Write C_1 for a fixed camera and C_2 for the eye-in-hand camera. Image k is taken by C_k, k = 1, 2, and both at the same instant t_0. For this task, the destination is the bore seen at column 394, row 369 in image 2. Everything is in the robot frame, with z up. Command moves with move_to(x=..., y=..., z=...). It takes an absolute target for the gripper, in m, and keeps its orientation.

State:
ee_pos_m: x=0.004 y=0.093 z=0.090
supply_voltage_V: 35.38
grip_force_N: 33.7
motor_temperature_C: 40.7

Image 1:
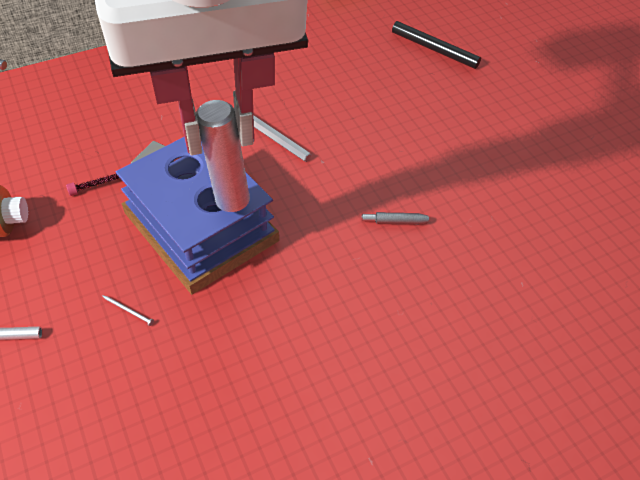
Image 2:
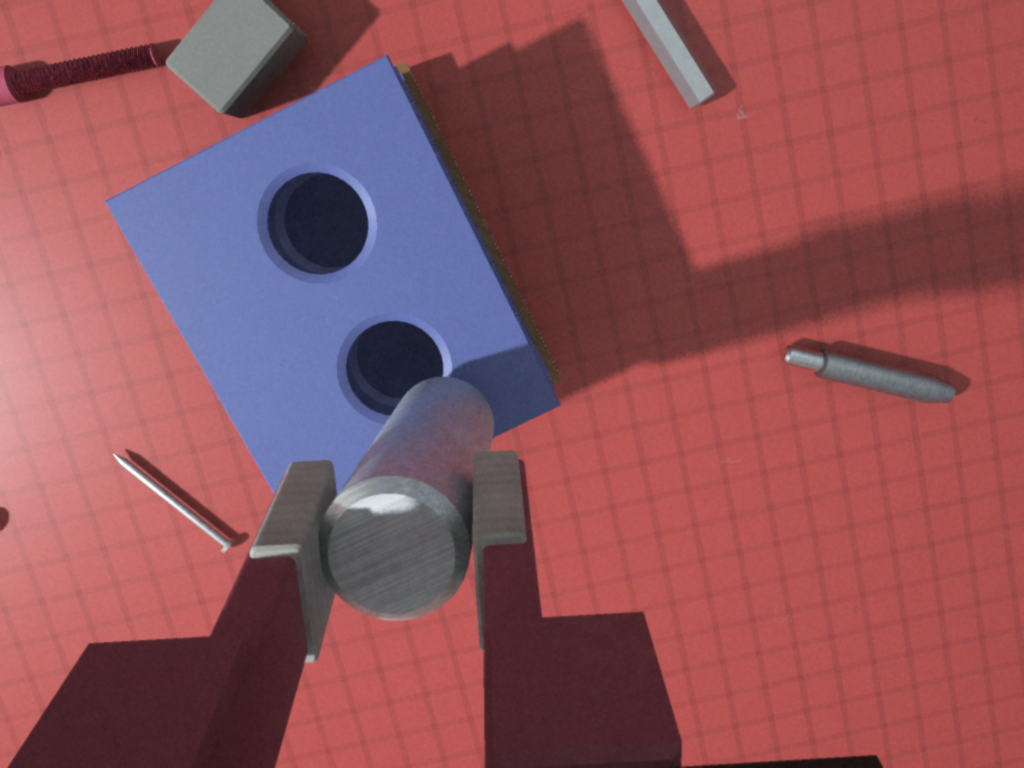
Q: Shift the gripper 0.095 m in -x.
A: move_to(x=-0.091, y=0.093, z=0.090)
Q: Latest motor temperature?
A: 40.7 C
